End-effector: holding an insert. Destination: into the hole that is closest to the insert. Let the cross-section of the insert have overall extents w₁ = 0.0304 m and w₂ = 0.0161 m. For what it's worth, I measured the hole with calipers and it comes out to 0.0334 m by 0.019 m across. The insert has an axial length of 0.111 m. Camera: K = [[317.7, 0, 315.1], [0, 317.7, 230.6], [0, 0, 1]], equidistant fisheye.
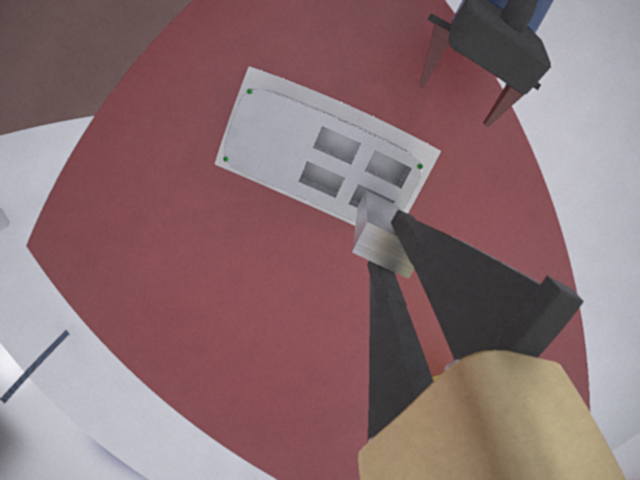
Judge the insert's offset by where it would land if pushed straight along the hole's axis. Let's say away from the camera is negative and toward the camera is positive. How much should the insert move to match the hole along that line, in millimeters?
+4 mm
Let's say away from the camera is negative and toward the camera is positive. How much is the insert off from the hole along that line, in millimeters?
-4 mm
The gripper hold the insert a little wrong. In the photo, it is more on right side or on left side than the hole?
Right side
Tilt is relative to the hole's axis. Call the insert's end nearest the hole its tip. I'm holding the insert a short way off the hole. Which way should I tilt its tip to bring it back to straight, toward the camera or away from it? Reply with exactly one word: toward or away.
toward
